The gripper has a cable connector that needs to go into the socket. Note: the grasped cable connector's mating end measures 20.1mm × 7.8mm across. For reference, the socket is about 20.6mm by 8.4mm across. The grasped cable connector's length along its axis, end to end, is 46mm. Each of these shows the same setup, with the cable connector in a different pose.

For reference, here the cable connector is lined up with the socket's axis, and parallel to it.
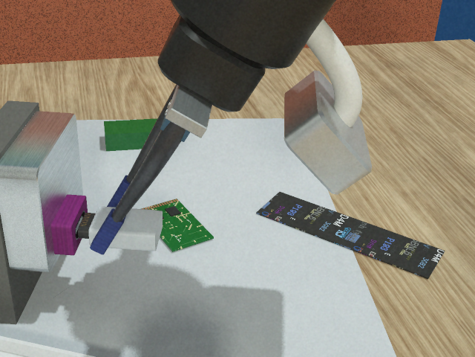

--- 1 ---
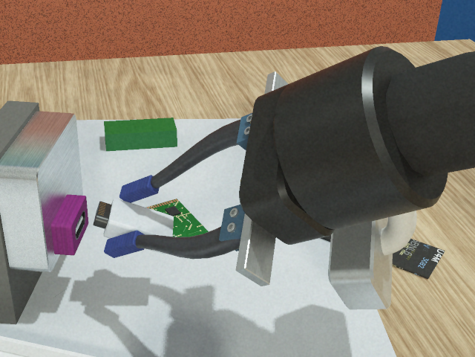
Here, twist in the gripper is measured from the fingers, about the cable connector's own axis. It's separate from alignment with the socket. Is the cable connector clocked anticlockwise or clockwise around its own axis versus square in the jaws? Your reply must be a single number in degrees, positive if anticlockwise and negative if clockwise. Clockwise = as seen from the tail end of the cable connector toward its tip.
-30.0

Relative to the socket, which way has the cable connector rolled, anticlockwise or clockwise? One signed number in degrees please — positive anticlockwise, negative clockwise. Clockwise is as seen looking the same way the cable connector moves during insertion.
-2.1

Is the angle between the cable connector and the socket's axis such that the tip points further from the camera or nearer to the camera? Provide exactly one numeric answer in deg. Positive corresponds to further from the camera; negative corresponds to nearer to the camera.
-16.5

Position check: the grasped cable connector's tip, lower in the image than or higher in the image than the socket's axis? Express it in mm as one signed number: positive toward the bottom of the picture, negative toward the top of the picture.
-7.7

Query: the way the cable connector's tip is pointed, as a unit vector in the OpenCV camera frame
[-0.92, -0.30, -0.23]

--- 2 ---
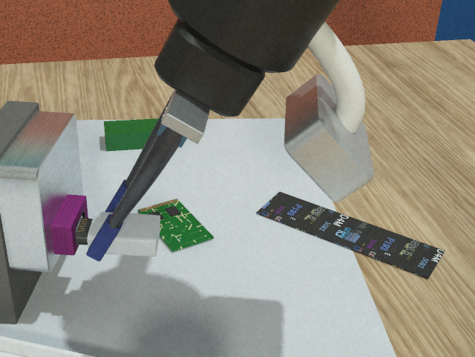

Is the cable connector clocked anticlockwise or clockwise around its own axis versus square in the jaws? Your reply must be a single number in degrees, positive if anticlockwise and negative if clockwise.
-0.1

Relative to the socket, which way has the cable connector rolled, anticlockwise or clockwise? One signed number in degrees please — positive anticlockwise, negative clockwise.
0.0

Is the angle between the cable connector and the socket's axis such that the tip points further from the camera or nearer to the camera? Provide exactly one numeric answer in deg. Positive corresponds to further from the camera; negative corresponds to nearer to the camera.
-4.2

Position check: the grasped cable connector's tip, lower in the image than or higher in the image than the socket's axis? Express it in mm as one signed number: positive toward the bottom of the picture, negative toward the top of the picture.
3.6

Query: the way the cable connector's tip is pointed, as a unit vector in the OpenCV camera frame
[-1.00, -0.06, -0.05]
